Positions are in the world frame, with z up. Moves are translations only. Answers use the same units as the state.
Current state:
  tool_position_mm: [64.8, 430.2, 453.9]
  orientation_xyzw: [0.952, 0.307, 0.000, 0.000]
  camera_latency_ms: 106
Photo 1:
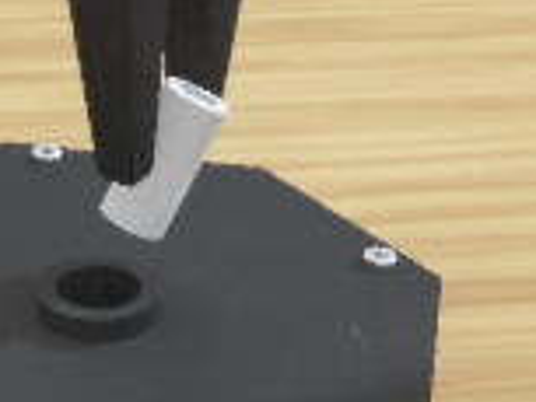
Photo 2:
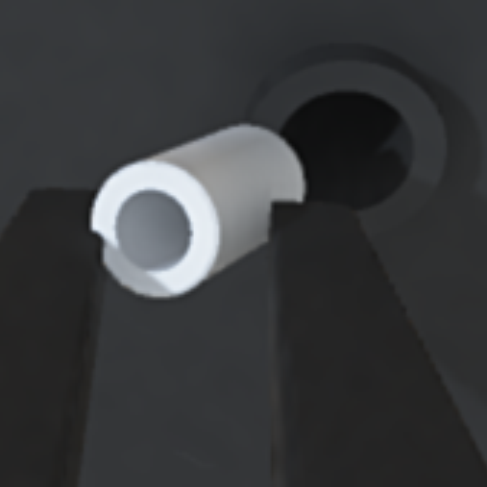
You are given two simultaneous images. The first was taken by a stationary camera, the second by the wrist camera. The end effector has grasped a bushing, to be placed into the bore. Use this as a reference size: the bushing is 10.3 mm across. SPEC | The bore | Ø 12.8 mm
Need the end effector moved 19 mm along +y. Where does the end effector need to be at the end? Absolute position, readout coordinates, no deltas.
[64.8, 449.2, 453.9]
